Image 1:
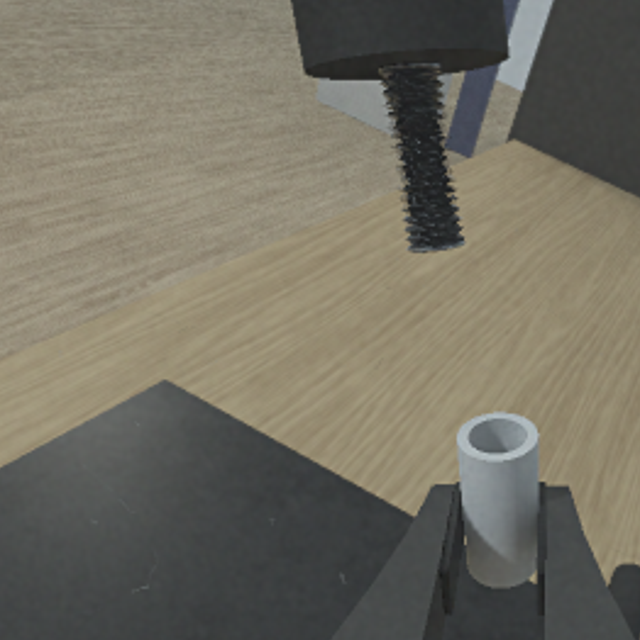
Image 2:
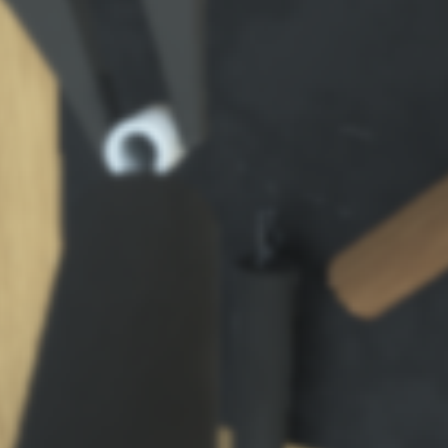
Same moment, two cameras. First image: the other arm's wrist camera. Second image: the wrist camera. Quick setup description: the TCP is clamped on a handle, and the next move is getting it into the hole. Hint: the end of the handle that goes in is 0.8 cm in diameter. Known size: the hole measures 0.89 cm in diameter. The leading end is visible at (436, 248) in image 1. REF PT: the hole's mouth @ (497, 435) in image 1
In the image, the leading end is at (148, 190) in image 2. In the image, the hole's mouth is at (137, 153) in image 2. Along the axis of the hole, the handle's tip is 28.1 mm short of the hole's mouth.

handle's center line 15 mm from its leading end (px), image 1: (419, 130)
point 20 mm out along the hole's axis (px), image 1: (492, 315)
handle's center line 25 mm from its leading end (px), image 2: (141, 249)
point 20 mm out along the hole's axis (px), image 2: (113, 171)
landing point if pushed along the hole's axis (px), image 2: (178, 163)
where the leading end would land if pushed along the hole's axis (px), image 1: (451, 420)

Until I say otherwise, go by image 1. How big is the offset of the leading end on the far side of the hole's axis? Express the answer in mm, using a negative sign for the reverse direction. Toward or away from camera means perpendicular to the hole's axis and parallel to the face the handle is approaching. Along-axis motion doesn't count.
4.9

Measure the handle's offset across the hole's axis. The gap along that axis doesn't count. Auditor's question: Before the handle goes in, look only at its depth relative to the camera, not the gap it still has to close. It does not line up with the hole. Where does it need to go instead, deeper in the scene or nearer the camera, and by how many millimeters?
Nearer the camera, 4.9 mm

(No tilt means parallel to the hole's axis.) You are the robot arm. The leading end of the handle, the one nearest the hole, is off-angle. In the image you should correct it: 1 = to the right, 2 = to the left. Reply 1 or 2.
2

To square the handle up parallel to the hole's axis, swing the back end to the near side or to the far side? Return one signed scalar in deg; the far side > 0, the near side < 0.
-13

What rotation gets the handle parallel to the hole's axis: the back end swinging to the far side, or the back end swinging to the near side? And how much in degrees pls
near side, 13°
